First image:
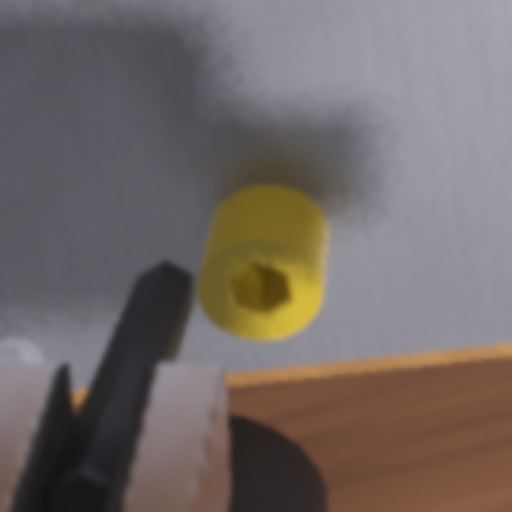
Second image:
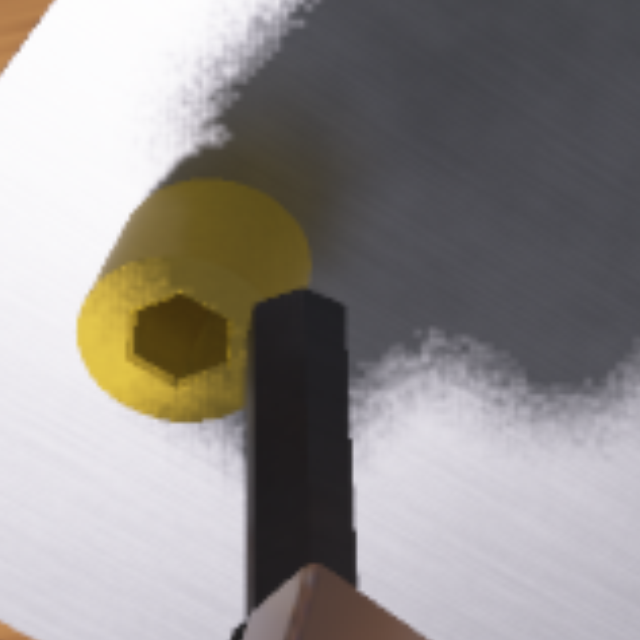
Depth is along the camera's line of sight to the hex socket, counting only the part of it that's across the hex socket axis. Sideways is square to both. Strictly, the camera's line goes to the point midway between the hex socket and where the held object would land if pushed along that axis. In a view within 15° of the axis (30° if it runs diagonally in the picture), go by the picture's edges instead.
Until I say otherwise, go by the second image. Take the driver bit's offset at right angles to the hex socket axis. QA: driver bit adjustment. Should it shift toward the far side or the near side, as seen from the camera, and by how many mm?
Far side, 7.3 mm
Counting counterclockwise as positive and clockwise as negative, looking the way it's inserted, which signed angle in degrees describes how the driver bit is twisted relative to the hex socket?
-8°
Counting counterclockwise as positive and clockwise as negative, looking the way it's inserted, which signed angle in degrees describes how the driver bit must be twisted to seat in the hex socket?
8°
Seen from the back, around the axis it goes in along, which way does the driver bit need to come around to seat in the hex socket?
Counterclockwise
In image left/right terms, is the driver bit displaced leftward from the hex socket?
No
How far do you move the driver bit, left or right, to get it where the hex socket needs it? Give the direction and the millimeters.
6.3 mm left
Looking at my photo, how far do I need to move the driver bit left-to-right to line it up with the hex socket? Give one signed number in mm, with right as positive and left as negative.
-6.3 mm
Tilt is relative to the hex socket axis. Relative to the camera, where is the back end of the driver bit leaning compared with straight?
Away from the camera
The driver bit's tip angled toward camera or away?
toward
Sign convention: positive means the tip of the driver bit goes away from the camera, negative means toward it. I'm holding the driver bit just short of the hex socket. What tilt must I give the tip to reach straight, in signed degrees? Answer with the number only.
9
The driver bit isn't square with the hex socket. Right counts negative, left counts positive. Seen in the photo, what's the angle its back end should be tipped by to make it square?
17°
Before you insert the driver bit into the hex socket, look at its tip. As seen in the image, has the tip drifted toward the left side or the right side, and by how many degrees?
The left side, 17 degrees
